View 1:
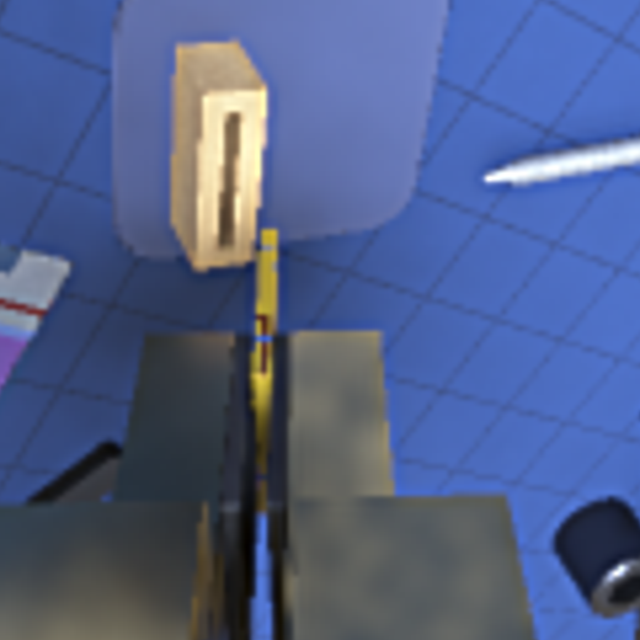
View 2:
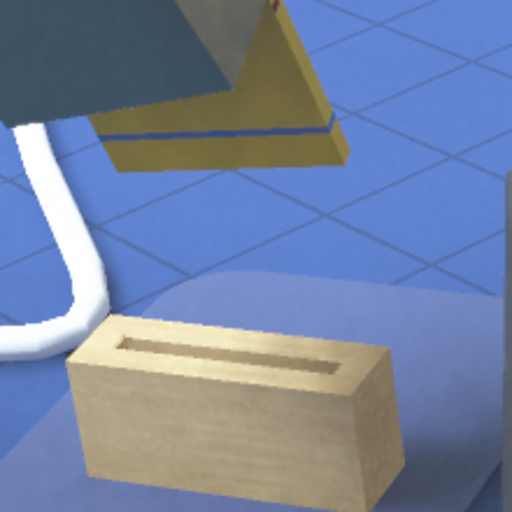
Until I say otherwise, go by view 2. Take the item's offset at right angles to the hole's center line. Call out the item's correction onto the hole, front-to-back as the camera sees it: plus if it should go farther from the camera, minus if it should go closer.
+3.2 mm
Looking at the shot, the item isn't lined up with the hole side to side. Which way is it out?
Right
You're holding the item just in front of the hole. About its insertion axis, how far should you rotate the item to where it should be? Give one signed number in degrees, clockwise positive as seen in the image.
+4.9°
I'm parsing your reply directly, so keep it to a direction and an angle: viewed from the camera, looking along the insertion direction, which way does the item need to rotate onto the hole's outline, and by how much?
clockwise 4.9°
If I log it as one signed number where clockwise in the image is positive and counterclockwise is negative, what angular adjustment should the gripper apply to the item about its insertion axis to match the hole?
4.9°
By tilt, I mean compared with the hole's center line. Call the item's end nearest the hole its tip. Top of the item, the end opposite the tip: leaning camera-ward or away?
Camera-ward
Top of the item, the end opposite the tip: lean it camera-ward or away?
Away
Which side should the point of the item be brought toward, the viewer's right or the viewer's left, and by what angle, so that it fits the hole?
The viewer's left, 13.5°
